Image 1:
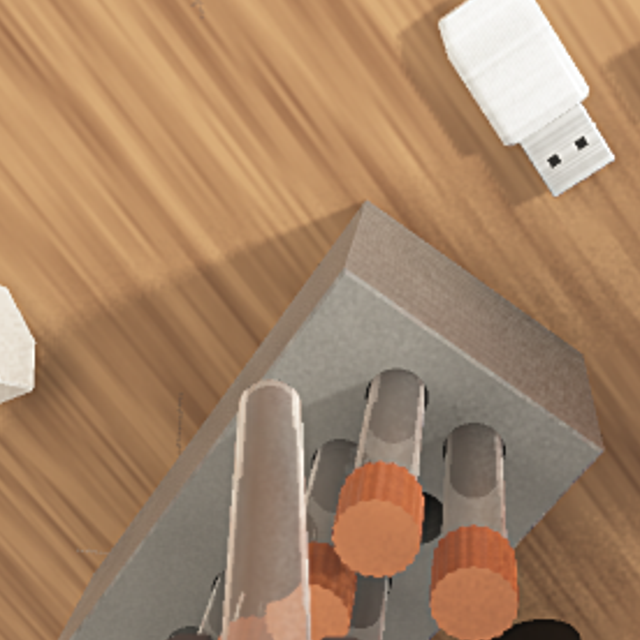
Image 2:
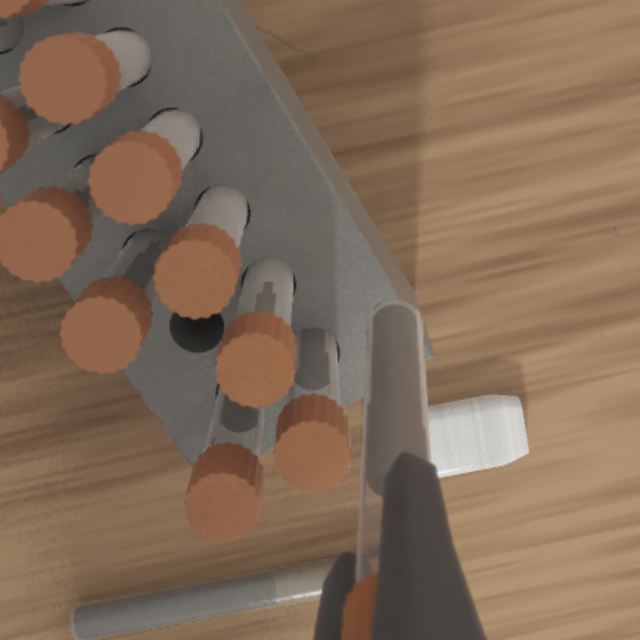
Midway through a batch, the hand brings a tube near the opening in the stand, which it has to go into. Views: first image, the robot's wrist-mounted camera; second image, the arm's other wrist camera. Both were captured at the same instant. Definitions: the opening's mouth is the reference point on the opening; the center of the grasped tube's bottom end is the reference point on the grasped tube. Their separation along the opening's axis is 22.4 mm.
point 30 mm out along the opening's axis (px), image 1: (408, 612)
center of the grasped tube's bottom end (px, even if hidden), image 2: (394, 321)
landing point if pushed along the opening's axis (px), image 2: (386, 286)
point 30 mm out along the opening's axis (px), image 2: (177, 382)
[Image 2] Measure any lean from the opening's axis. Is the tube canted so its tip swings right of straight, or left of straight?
Right
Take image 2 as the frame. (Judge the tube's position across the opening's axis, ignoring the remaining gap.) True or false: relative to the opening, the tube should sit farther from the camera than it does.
True
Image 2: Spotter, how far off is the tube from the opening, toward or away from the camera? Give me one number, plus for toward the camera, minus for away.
+10 mm
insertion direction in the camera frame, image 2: [-0.05, -0.31, 0.95]
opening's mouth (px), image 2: (196, 326)
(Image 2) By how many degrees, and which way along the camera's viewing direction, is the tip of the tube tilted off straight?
7° toward the camera
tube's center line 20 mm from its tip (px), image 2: (395, 376)
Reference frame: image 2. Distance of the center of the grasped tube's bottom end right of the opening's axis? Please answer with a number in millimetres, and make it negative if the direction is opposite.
33
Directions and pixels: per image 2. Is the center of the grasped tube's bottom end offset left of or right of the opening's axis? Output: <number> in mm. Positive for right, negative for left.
33
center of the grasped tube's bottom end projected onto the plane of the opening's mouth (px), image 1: (290, 352)
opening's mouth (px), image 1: (416, 517)
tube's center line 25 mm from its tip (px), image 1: (268, 482)
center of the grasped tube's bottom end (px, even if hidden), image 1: (270, 405)
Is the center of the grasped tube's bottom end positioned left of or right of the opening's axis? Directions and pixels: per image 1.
left
